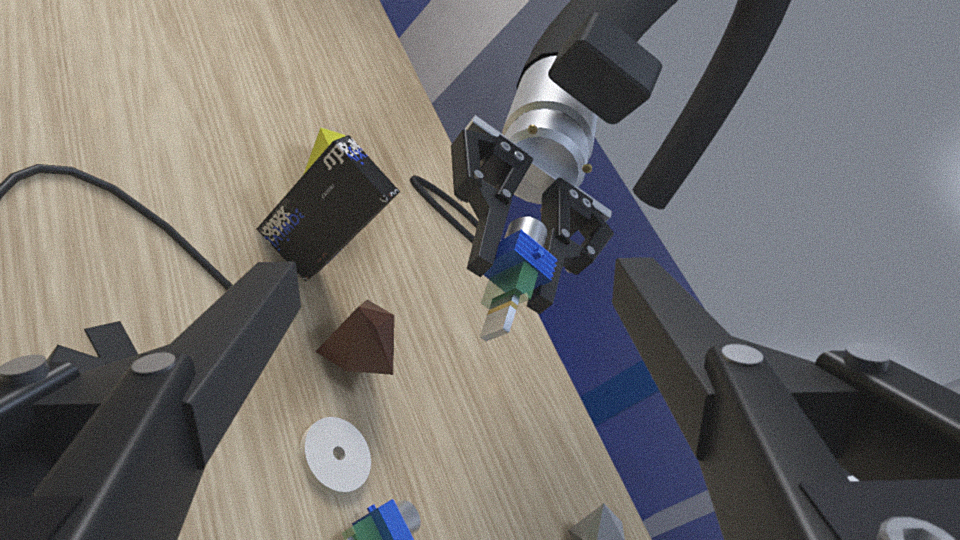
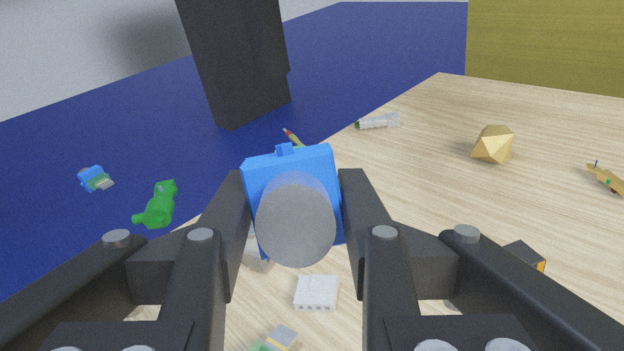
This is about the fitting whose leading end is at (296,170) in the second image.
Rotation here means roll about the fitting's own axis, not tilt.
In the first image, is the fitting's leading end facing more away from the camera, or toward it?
toward

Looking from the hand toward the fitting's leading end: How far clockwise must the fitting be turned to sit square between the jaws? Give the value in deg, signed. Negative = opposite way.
10
